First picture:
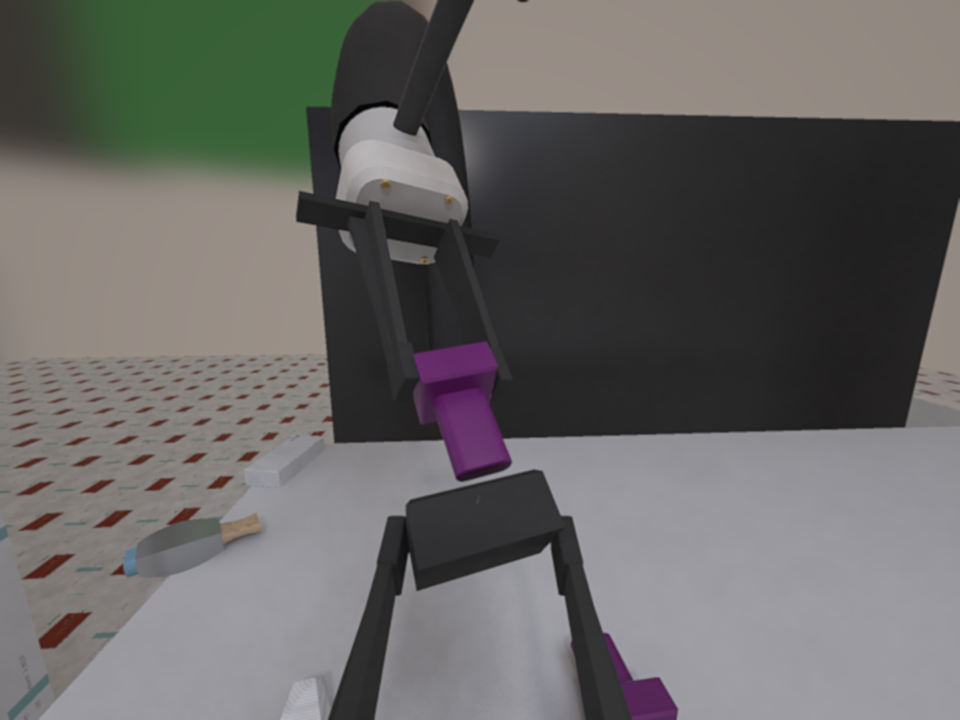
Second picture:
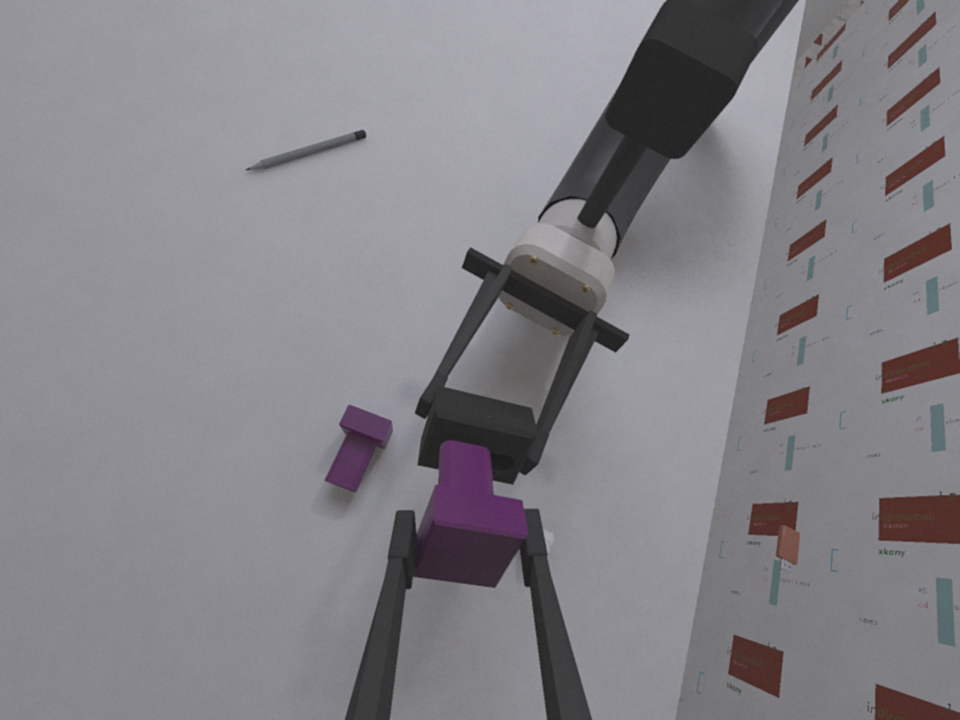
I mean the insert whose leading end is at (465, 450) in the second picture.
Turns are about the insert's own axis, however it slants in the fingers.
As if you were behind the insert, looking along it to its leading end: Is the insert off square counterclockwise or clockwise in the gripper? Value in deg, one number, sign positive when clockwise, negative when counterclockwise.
+17
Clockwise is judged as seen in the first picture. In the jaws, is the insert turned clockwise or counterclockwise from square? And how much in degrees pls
counterclockwise, 17°
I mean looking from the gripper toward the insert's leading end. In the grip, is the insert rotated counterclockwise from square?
no
